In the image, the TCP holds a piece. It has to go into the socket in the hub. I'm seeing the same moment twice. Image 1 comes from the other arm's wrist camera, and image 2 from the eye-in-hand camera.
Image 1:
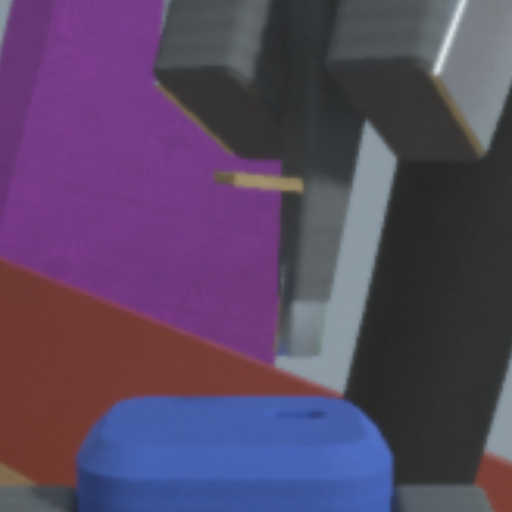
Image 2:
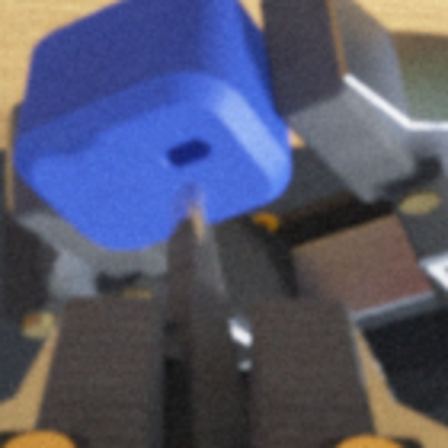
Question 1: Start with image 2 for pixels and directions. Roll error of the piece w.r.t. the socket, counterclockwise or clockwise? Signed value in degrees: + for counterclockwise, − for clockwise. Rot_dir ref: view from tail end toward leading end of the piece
31
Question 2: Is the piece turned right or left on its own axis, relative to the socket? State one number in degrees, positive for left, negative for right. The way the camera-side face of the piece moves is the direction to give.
31
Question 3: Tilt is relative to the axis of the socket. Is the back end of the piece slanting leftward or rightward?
It slants rightward.
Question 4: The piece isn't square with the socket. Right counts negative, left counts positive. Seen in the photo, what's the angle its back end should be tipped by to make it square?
5°
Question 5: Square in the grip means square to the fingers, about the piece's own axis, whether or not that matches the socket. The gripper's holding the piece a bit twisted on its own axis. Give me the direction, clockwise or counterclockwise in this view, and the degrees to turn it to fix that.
Counterclockwise, 28°
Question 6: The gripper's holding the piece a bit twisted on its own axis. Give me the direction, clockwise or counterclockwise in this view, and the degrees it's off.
Clockwise, 28°
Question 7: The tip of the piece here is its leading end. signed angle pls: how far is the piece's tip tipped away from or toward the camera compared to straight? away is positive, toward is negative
+3°
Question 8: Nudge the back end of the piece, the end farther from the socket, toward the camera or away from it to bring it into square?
Away from it
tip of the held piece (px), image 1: [296, 354]
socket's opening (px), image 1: [294, 413]
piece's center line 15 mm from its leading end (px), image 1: [317, 174]
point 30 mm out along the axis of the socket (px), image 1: [299, 48]
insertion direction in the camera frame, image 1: [0.00, 0.98, 0.21]
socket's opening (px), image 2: [186, 154]
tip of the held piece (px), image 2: [186, 195]
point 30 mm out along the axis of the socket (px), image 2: [176, 431]
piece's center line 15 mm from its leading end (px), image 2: [197, 323]
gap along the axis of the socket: 5.2 mm
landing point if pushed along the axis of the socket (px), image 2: [187, 154]
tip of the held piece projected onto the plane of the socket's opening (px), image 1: [296, 413]
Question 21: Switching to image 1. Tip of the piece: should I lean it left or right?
Right.
